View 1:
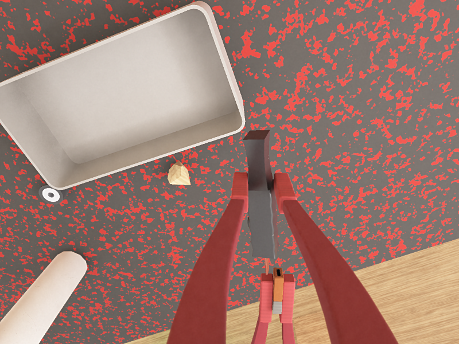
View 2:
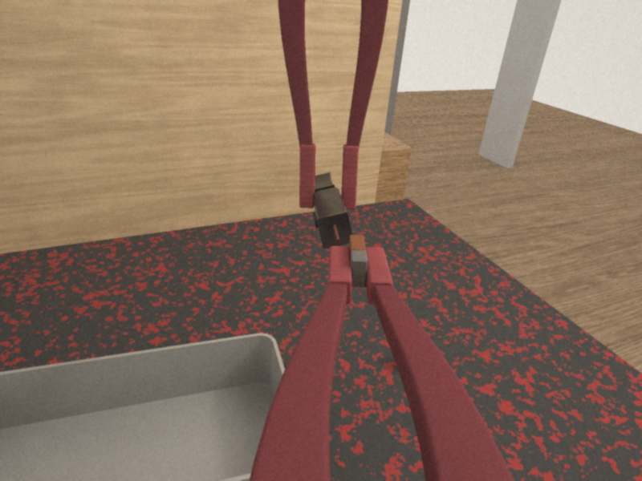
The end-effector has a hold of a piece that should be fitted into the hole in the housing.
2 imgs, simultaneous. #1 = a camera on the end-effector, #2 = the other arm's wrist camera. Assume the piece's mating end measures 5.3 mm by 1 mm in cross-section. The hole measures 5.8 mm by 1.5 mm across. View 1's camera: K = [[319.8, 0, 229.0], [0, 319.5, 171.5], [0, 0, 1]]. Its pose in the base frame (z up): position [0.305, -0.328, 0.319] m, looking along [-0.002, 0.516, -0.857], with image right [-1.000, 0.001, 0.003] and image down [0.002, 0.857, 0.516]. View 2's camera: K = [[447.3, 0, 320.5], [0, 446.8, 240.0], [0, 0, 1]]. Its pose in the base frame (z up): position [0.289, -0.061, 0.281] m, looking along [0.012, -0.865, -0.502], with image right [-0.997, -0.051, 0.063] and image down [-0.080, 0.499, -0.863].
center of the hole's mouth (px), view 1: (278, 272)
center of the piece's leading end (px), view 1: (267, 271)
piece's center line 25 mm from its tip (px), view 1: (264, 232)
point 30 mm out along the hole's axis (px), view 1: (281, 222)
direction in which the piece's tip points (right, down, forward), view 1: [0.11, 0.92, 0.39]
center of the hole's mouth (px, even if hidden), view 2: (356, 246)
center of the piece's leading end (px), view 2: (339, 245)
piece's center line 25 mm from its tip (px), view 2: (332, 221)
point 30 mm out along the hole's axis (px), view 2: (353, 222)
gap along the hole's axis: 0 mm
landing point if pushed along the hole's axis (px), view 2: (339, 245)
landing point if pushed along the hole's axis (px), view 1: (267, 272)
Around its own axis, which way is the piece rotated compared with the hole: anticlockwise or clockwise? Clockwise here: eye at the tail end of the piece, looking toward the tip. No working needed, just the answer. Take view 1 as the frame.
clockwise
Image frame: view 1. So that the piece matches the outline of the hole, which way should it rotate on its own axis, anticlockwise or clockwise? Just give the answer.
anticlockwise
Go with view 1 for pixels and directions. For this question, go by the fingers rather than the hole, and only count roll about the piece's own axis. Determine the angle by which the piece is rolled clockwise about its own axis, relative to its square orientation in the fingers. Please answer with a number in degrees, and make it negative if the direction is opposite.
+14
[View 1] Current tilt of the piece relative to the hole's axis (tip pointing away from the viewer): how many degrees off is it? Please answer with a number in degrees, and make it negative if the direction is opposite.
+4
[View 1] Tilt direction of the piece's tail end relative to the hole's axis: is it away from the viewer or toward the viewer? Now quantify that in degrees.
4° toward
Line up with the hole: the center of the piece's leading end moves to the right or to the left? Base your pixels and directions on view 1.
right
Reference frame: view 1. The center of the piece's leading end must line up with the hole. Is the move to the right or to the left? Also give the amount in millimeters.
6 mm right
